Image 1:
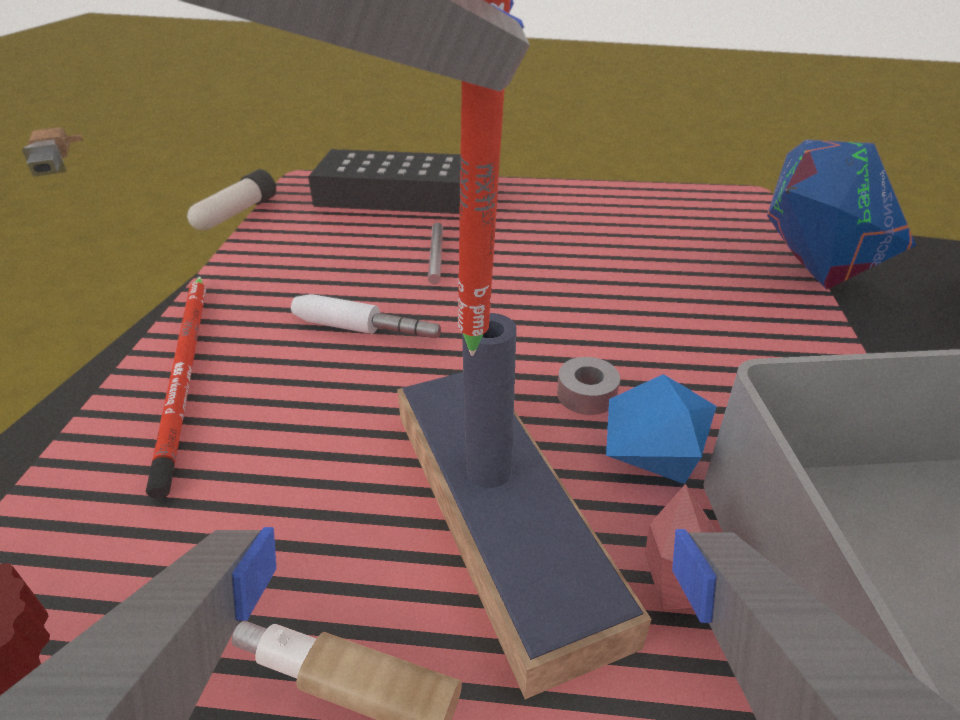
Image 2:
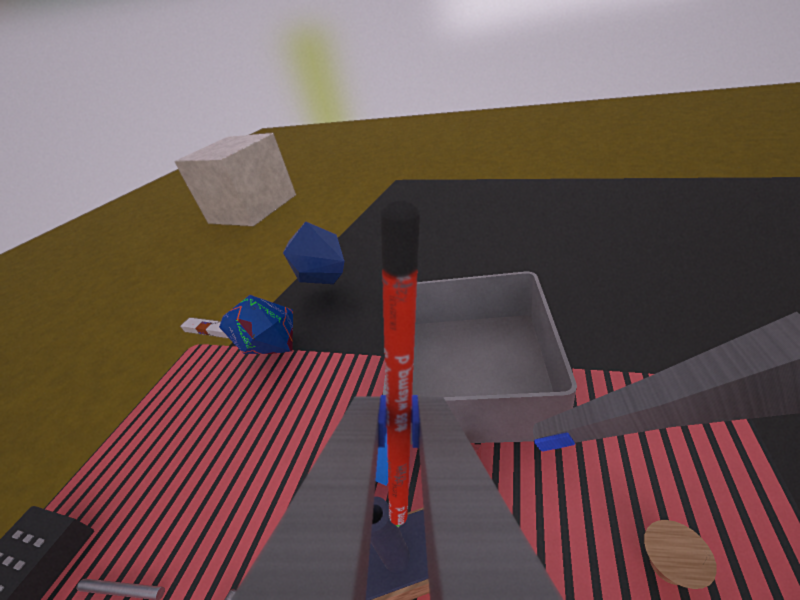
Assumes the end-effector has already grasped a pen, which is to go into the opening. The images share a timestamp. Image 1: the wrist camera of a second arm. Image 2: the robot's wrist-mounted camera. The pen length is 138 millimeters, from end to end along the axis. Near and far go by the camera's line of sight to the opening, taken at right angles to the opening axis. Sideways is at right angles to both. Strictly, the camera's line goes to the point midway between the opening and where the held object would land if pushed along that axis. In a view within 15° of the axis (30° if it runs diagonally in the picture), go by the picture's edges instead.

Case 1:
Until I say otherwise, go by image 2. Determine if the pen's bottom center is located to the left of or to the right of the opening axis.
right
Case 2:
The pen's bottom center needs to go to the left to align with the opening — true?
yes
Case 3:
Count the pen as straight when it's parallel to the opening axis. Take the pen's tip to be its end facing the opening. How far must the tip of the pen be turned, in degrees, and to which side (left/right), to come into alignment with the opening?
10 degrees, right
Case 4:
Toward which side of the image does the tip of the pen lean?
Left
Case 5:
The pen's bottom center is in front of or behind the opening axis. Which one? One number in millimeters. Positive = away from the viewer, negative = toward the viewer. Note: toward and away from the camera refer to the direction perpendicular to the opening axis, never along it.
-10.2
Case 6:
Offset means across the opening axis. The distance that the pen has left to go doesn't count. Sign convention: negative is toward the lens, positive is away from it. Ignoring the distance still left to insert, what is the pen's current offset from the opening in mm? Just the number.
-10.2
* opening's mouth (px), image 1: (489,328)
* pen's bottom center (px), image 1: (472,354)
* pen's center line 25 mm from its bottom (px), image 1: (475,275)
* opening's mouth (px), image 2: (373,513)
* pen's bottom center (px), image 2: (398,526)
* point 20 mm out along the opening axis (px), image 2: (362,492)
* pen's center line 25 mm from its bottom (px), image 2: (398,497)
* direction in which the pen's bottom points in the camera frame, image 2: [-0.01, 0.79, 0.61]
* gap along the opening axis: 0.2 mm
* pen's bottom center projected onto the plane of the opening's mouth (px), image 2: (398,526)
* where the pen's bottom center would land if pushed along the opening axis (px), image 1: (472,355)
